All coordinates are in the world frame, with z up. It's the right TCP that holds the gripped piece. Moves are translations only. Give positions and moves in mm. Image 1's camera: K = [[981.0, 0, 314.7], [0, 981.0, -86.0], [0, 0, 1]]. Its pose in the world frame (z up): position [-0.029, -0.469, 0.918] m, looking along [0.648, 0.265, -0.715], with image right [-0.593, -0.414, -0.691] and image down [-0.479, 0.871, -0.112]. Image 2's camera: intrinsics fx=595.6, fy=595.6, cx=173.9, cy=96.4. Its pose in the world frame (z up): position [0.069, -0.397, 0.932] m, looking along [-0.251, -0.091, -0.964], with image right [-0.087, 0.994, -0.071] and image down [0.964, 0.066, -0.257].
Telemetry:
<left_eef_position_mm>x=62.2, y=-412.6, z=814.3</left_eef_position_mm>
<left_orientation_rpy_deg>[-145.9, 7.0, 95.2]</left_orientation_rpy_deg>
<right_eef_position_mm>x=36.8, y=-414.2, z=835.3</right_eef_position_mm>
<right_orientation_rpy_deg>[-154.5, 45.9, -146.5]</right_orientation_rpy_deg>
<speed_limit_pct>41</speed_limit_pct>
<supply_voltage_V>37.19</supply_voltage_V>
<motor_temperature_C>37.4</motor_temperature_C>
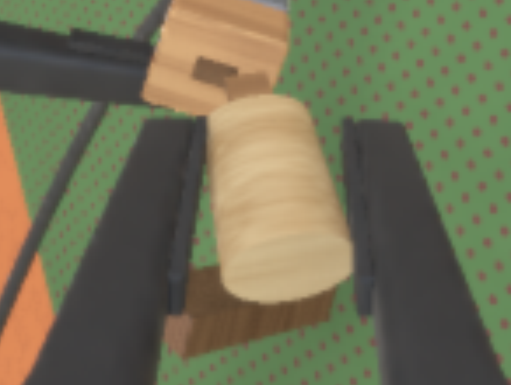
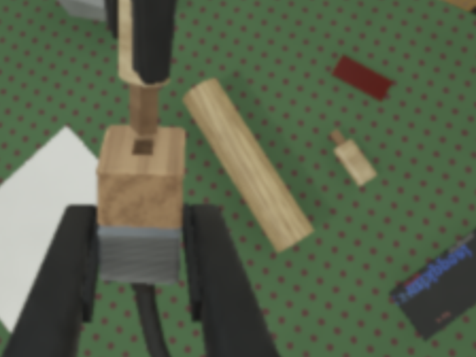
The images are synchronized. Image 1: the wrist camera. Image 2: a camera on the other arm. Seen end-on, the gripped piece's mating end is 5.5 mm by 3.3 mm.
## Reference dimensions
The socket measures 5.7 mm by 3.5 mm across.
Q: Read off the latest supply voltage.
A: 37.19 V

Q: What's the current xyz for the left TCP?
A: x=62.2, y=-412.6, z=814.3
